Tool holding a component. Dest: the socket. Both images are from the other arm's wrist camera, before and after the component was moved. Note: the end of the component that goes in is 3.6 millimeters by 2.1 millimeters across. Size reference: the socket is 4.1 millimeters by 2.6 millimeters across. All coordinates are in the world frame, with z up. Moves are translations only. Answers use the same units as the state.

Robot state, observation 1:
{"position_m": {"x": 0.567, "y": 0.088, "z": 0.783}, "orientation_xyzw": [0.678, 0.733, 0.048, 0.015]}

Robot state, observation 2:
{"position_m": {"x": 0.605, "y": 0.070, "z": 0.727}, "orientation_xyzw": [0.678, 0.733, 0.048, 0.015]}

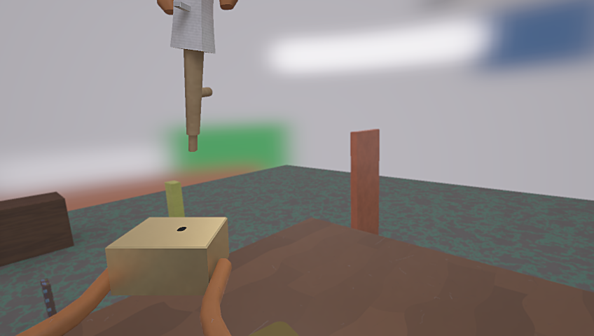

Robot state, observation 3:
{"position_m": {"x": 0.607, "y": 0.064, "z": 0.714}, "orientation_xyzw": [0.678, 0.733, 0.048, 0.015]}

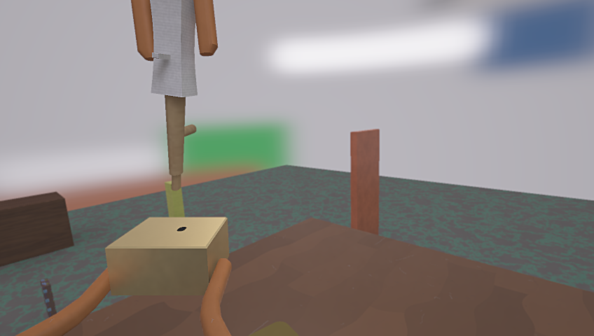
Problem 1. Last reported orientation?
[0.678, 0.733, 0.048, 0.015]
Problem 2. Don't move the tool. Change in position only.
{"x": 0.000, "y": 0.000, "z": 0.000}
